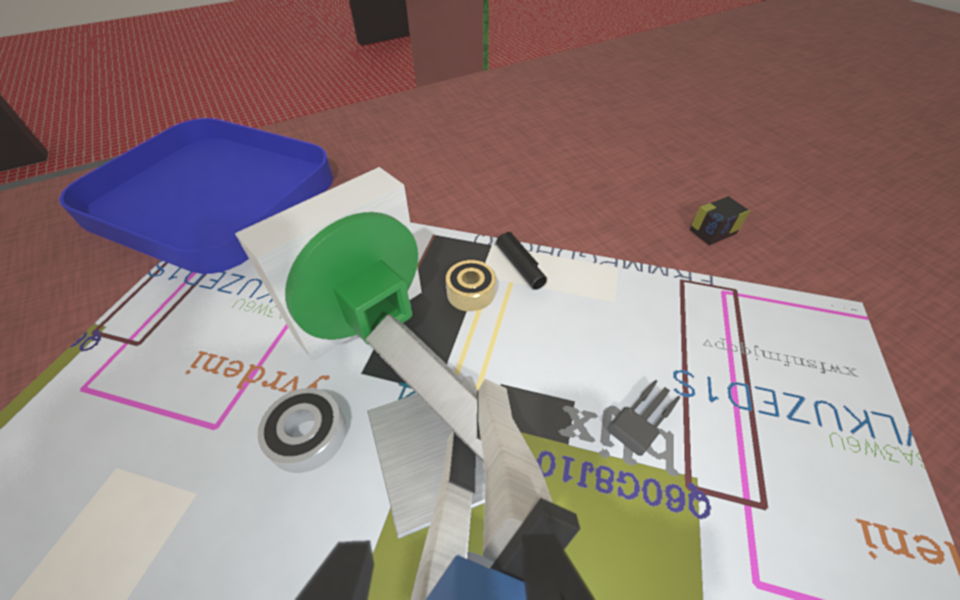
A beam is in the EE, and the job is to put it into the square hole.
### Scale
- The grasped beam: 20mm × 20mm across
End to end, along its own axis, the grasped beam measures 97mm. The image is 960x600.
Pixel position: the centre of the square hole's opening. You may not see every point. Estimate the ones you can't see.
(386, 313)
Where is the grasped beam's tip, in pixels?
(385, 331)
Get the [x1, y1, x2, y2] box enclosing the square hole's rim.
[367, 292, 403, 334]
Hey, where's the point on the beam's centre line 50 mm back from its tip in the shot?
(442, 388)
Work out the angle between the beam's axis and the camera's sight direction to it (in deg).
58°
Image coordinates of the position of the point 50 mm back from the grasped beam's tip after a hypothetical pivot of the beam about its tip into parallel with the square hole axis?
(439, 387)
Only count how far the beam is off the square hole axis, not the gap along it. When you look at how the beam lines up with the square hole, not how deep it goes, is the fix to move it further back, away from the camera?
No
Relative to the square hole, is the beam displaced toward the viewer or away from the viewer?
Away from the viewer
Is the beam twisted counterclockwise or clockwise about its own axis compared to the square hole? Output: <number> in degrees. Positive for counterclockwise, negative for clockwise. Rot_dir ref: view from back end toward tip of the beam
25
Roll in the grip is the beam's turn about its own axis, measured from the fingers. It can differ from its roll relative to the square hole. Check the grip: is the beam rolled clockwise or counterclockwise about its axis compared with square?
clockwise
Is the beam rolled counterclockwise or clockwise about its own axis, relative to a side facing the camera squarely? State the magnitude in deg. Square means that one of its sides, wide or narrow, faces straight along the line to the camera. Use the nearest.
counterclockwise, 7°
